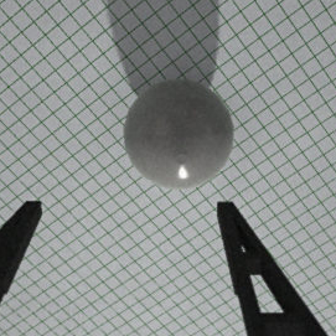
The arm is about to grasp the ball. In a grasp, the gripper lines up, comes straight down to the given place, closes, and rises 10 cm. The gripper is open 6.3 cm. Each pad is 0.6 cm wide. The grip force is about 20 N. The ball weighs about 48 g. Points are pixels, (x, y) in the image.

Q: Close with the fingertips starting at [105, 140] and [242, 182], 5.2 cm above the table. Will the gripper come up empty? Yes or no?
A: Yes
